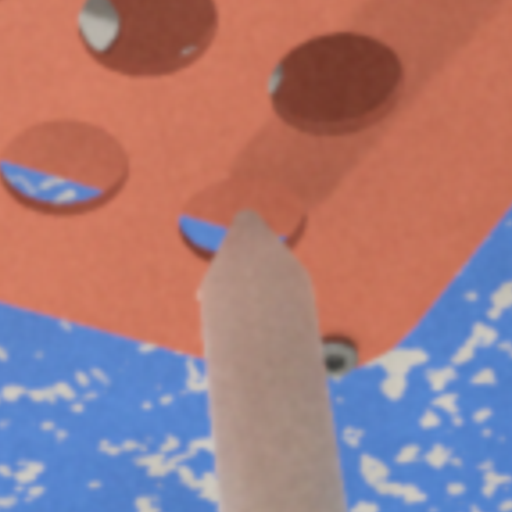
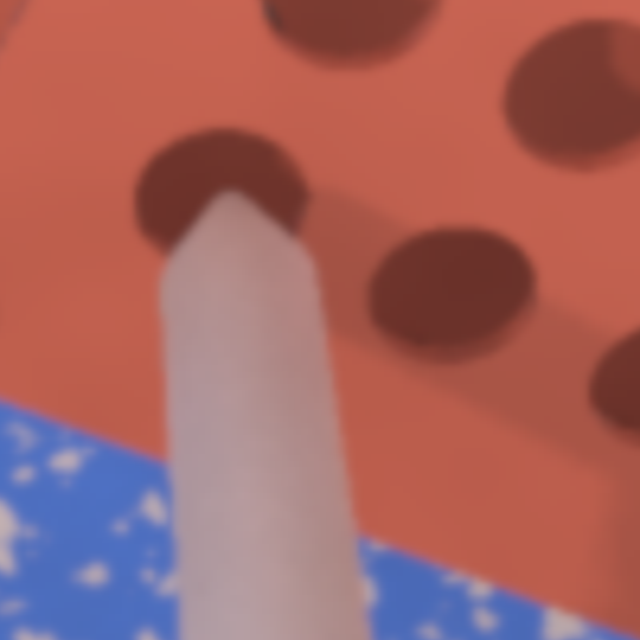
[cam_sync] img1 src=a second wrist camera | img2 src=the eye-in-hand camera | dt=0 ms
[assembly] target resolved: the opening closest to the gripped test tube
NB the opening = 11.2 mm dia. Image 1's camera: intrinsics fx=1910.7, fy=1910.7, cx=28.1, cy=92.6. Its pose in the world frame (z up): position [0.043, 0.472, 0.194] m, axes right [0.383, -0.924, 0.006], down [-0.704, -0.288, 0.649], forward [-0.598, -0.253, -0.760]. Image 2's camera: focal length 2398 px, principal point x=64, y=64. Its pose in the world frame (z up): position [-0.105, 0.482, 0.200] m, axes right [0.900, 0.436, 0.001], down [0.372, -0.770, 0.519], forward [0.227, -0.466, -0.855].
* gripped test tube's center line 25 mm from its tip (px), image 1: x=274, y=445
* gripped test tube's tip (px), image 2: x=230, y=207
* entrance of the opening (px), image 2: x=220, y=202
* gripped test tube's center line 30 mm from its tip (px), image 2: x=263, y=527
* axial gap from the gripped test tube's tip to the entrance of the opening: 0 mm
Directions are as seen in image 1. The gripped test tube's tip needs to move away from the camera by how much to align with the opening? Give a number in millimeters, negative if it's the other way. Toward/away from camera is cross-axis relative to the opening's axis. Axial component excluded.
1
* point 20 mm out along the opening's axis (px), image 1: x=265, y=399
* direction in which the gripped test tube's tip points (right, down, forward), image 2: [0.00, -0.51, 0.86]
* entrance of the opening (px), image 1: x=243, y=223
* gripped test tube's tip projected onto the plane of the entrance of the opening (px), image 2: x=230, y=206
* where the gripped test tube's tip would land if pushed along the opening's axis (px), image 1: x=246, y=218
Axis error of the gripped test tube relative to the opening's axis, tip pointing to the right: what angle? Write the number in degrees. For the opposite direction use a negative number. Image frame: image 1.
0
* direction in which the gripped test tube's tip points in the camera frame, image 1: [0.00, -0.65, 0.76]
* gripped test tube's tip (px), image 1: x=246, y=219
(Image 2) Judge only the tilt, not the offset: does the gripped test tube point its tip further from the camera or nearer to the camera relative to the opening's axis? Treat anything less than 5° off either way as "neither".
neither
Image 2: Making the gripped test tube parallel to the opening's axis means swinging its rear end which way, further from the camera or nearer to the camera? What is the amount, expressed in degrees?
0°
